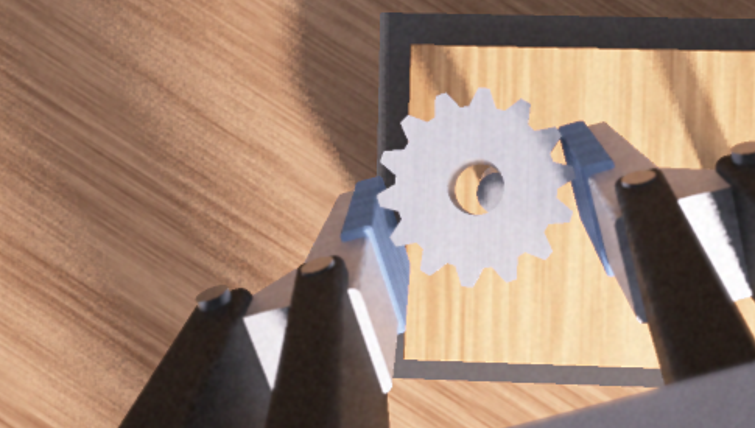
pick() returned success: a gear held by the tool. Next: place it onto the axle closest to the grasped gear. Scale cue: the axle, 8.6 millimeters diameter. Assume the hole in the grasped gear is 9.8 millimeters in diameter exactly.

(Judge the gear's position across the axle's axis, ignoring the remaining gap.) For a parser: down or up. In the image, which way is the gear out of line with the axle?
up

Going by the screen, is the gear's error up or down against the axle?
The error is up on the screen.

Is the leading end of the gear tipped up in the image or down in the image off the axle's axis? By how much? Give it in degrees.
down, 6 degrees

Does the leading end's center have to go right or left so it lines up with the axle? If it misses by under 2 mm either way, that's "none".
right

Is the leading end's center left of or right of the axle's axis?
left

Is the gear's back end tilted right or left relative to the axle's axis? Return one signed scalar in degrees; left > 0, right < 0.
1

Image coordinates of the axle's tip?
[497, 193]

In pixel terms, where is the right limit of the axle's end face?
[518, 193]

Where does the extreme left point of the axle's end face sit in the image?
[476, 193]

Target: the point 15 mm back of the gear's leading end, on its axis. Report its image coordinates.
[476, 187]

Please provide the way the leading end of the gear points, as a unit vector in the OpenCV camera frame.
[0.06, 0.08, 0.99]

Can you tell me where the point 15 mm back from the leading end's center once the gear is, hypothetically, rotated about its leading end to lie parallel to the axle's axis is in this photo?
[478, 195]
